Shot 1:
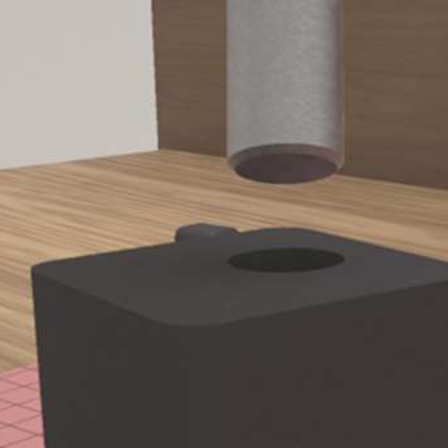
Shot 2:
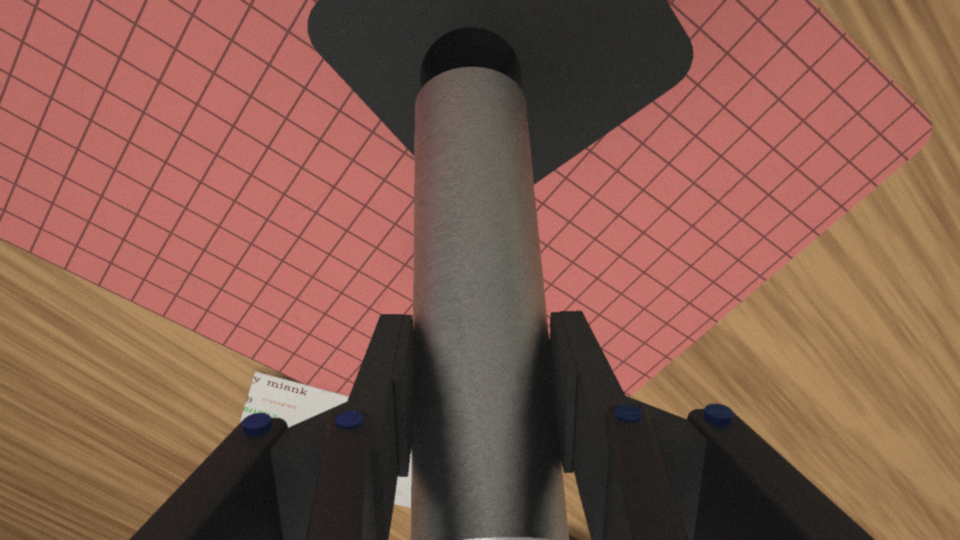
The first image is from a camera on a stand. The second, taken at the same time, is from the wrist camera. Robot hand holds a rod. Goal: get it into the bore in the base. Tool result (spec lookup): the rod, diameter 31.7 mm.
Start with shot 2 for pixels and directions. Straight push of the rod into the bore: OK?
Not yet. Swing the rod's tail end 26 degrees toward the viewer, pivoting on its tip. Shift the rod 1.2 mm away from the viewer. Then guide it straight in.
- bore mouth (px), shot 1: [285, 259]
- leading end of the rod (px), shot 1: [285, 169]
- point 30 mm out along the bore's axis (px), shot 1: [283, 150]
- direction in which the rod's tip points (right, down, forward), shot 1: [0.00, 0.99, -0.15]
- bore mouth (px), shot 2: [470, 79]
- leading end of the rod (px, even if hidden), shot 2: [470, 103]
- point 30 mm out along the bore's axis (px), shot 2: [472, 114]
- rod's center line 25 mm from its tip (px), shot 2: [473, 172]
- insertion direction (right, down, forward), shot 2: [-0.03, -0.56, 0.83]
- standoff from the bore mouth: 25.1 mm
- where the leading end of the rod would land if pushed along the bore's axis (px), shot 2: [469, 75]
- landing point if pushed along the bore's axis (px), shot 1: [287, 260]
